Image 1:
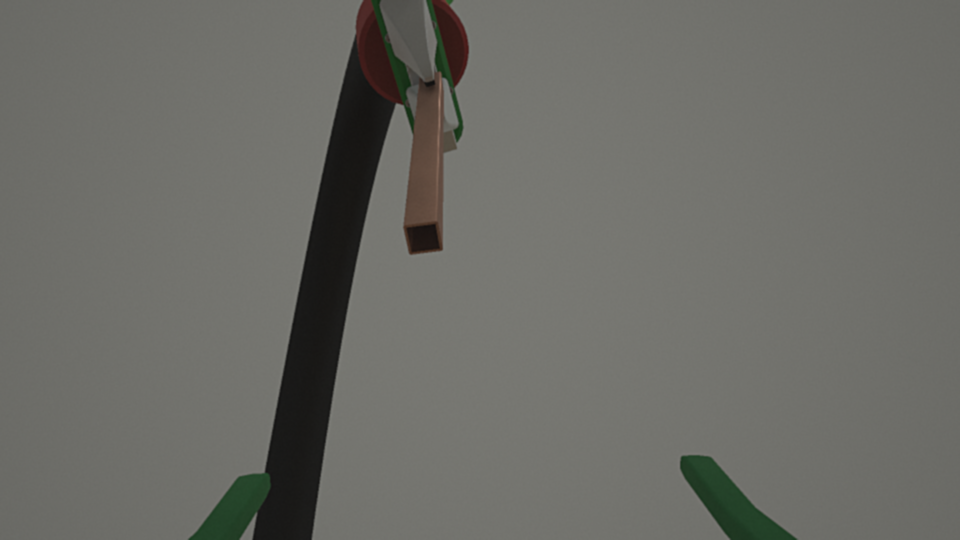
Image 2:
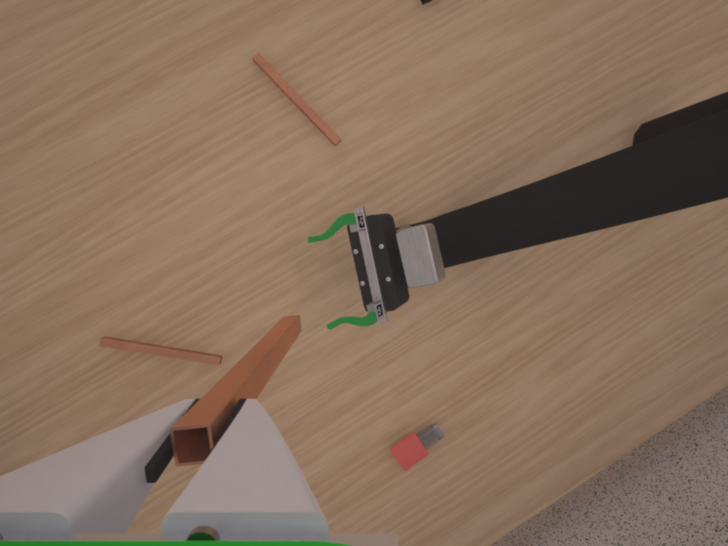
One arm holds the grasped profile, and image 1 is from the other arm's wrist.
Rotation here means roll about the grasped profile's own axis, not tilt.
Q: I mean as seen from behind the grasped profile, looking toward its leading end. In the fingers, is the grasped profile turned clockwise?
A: No

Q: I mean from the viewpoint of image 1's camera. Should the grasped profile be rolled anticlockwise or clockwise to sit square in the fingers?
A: Anticlockwise
